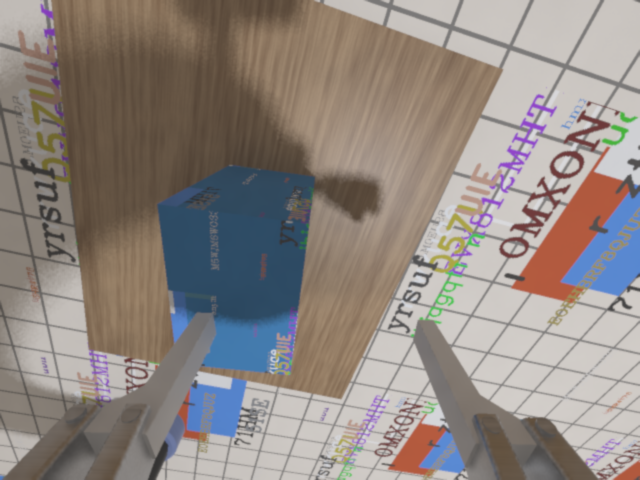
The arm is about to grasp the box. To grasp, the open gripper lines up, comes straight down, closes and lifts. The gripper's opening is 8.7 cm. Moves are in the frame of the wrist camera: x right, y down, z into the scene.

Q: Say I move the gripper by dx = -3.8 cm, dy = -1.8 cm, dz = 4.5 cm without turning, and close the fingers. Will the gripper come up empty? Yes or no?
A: No

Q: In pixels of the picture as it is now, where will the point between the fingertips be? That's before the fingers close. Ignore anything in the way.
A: (254, 273)

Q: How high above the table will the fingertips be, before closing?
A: 5.0 cm
